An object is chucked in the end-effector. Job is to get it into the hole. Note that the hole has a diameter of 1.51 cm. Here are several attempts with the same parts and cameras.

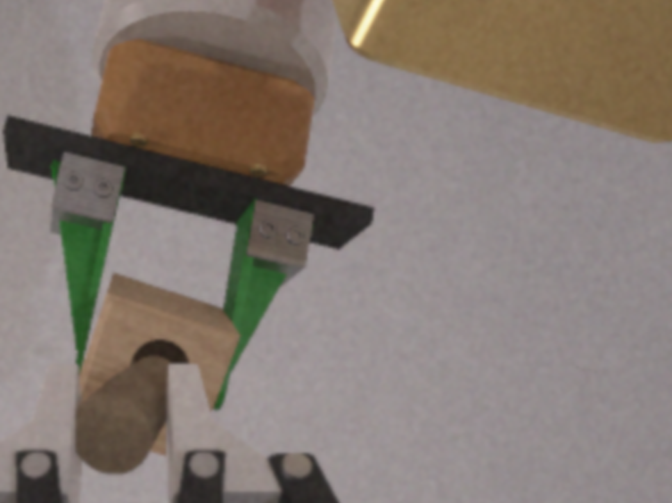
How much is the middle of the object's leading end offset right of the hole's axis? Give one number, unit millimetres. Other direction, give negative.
-1.3

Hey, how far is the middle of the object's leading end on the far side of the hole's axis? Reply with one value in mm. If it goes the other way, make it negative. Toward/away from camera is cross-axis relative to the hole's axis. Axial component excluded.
-1.2

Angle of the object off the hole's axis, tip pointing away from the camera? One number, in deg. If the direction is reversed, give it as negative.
+1.3
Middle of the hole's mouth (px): [159, 368]
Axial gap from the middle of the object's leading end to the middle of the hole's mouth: 12.4 mm

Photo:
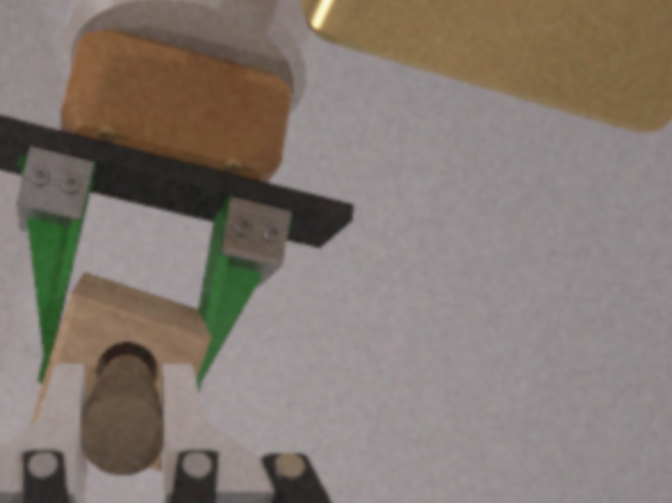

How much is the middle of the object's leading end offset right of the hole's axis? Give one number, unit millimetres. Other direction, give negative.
0.0

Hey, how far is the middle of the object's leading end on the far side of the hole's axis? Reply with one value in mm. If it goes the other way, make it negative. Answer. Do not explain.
0.0

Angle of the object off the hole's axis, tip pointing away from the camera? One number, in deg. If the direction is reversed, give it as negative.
0.0
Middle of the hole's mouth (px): [127, 372]
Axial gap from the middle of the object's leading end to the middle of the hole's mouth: 4.7 mm

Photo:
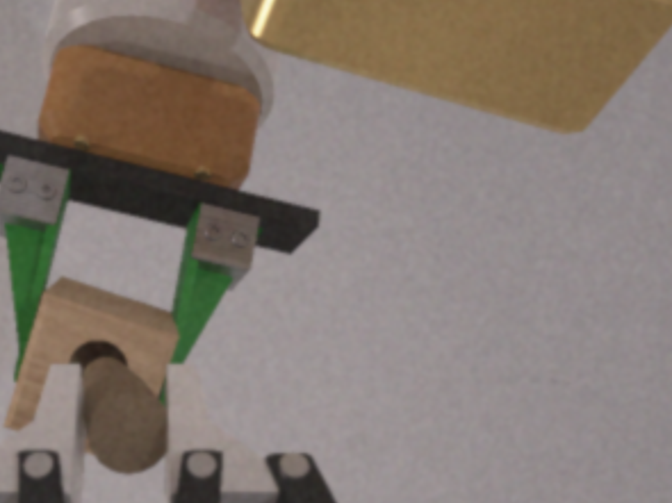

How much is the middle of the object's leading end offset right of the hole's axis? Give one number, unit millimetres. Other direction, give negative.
+2.4

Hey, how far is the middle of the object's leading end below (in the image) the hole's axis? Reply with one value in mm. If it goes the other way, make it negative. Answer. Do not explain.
-0.2

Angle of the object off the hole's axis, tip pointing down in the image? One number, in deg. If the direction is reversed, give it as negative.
-0.4
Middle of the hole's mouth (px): [98, 369]

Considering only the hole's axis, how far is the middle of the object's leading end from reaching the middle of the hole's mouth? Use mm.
Can't tell exactly from nearly end-on: roughly 0 to 15 mm. A side view would help.

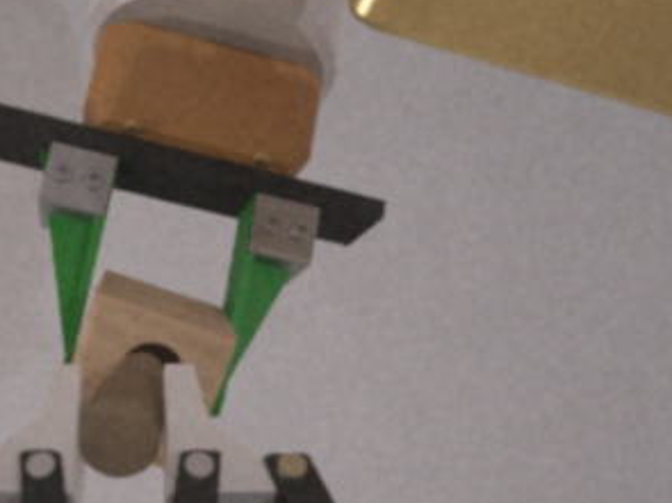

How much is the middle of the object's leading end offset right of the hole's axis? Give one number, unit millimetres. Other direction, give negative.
-2.6

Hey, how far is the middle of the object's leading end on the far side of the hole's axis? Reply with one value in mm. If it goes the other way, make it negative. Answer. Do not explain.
+0.2

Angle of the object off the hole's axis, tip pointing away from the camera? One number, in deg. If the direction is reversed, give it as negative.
-2.1
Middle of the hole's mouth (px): [151, 373]
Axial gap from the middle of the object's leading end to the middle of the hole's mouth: 0.7 mm

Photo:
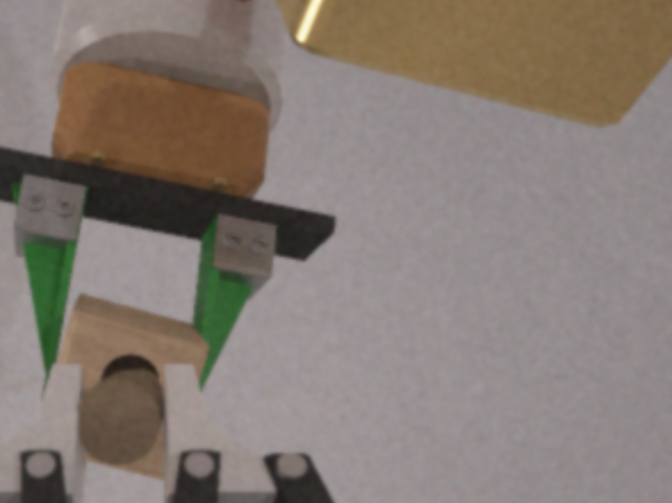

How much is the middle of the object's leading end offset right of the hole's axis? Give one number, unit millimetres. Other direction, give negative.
+1.9

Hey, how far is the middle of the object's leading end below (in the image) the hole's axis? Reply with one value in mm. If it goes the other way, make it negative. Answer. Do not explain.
-0.2

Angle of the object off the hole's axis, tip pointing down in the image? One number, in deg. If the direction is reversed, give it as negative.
+6.2
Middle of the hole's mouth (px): [130, 384]

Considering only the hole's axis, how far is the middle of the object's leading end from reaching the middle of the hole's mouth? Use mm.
Can't tell exactly from nearly end-on: roughly 0 to 13 mm. A side view would help.

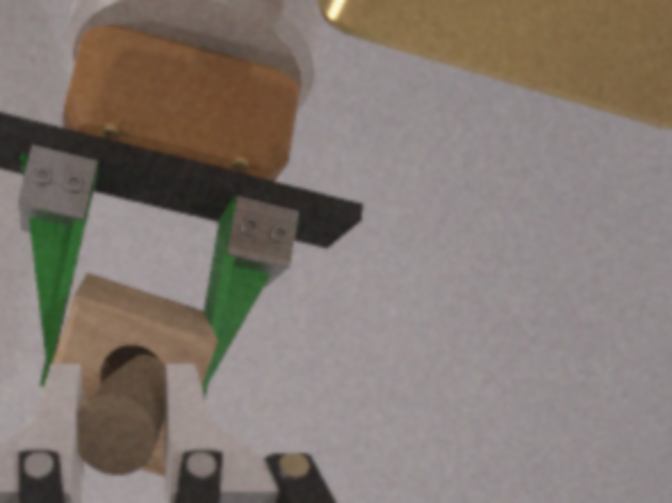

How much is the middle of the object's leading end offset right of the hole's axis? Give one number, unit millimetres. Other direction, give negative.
+3.4

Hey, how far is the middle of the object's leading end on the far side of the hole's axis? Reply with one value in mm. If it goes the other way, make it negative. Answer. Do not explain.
+0.2

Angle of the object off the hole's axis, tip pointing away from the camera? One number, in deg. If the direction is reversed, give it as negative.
-0.3
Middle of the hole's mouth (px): [131, 375]
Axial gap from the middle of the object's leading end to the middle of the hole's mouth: 1.1 mm

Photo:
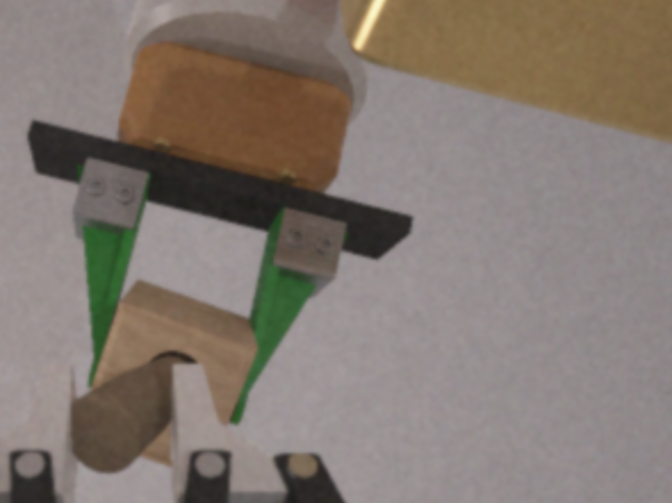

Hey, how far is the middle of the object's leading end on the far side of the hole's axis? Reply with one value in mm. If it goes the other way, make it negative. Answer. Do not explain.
-2.8

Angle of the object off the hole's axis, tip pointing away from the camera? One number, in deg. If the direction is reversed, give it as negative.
-3.5
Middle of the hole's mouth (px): [173, 380]
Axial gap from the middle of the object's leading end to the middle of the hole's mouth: 8.4 mm

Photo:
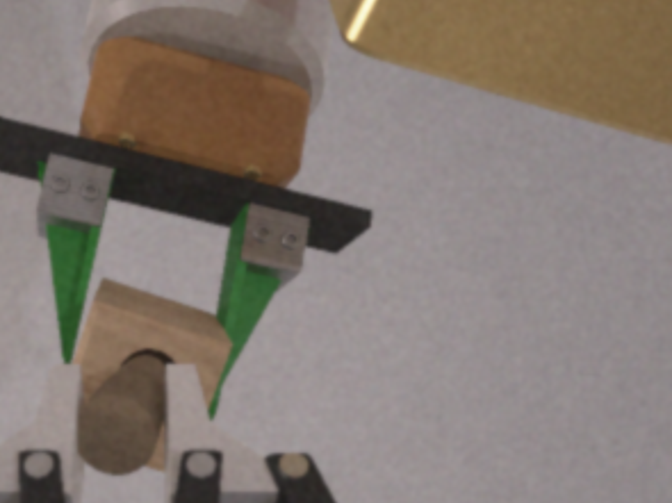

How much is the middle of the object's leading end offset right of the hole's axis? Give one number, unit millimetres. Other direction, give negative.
-0.8

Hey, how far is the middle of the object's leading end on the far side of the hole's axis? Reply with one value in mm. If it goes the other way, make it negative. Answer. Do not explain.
-1.7

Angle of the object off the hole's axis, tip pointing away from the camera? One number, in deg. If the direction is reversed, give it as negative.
+0.3
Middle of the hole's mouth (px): [148, 378]
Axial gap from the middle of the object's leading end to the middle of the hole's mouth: 5.0 mm
